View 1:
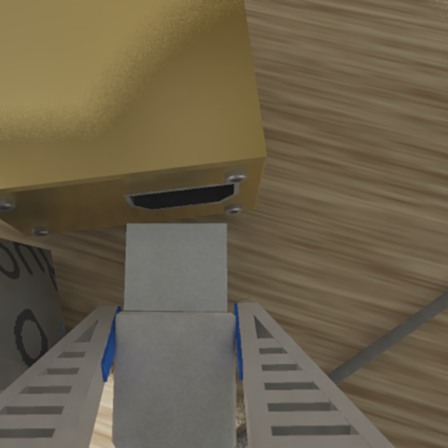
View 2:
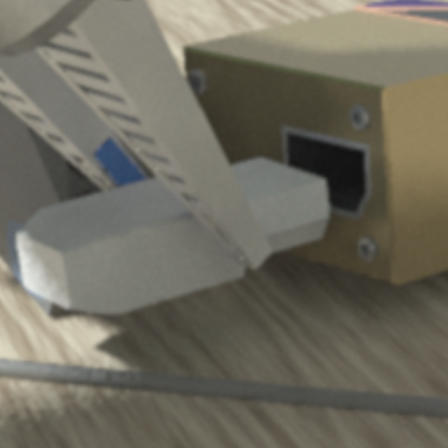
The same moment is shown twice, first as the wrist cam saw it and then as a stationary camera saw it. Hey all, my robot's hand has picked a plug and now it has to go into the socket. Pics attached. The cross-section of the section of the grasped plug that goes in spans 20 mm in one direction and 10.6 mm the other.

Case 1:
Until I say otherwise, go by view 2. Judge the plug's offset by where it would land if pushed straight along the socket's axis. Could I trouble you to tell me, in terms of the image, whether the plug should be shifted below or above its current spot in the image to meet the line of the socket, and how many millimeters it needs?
Above, 2.7 mm

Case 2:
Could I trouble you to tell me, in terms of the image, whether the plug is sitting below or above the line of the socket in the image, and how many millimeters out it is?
Below, 2.7 mm

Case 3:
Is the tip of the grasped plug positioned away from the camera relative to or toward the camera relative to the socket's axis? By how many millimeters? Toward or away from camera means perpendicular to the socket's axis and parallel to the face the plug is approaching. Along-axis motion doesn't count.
2.9 mm away

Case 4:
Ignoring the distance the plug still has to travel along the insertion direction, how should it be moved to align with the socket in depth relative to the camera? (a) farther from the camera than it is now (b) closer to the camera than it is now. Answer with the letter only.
b

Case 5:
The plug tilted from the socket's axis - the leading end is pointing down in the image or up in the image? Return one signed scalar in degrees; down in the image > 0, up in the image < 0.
-0.6

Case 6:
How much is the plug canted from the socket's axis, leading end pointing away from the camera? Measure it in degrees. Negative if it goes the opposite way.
-7.3

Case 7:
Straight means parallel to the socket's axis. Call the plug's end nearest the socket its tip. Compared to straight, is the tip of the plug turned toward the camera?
Yes
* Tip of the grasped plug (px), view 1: (178, 227)
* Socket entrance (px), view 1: (183, 198)
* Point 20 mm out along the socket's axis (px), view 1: (194, 295)
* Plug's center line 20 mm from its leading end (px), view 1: (177, 325)
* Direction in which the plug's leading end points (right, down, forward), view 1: [0.01, -0.98, 0.19]
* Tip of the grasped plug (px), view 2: (297, 198)
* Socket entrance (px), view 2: (326, 173)
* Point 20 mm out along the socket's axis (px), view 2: (231, 198)
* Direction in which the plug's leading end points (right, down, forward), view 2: [0.82, -0.28, 0.50]
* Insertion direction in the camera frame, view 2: [0.75, -0.26, 0.61]
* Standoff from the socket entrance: 5.2 mm
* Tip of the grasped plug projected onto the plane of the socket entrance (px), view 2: (320, 192)
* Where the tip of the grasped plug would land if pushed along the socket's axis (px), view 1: (176, 203)
